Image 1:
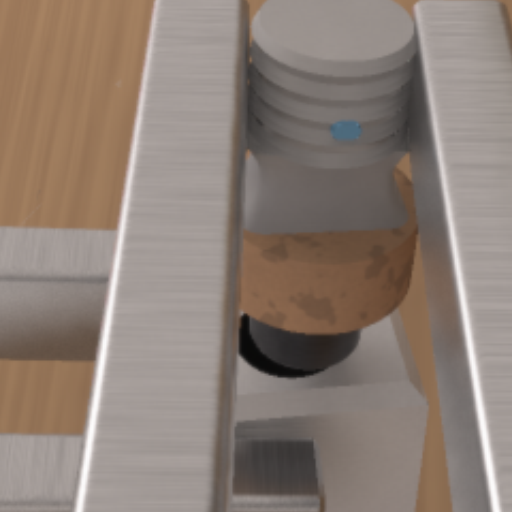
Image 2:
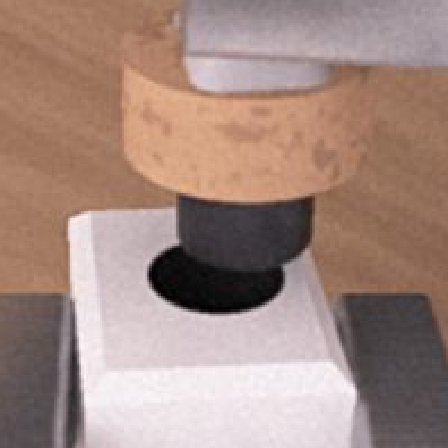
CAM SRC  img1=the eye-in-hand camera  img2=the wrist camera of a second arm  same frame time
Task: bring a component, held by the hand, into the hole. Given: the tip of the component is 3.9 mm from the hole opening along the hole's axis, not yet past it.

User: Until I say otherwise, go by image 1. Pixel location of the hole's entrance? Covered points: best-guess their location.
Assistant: (288, 337)
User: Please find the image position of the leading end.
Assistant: (304, 331)
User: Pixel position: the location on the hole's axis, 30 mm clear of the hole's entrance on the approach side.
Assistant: (299, 164)
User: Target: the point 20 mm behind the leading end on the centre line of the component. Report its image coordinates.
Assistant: (316, 214)
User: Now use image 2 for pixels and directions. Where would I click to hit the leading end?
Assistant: (244, 237)
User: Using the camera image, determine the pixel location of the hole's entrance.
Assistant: (216, 275)
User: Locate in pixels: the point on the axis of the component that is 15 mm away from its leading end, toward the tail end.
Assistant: (247, 114)
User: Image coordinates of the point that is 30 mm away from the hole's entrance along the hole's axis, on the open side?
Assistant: (226, 24)
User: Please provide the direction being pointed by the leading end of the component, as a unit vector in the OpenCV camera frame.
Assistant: [0.02, 0.84, 0.54]
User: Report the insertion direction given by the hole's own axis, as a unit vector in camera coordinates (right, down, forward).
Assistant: [0.00, 0.83, 0.57]
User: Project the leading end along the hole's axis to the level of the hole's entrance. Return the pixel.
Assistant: (242, 266)
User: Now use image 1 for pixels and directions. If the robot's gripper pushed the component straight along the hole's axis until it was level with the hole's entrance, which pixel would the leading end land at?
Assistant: (303, 352)
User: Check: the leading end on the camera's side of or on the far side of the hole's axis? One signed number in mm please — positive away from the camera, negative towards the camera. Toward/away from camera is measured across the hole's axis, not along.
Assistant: -3
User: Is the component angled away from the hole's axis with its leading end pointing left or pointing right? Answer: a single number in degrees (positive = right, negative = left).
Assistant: -1
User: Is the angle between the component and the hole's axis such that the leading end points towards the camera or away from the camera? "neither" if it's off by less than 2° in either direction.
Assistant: neither
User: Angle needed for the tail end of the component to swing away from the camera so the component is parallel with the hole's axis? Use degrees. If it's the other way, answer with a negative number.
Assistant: -1
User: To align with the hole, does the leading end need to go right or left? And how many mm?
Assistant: 2 mm left
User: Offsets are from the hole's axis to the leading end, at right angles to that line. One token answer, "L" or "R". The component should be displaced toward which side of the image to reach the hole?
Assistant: L
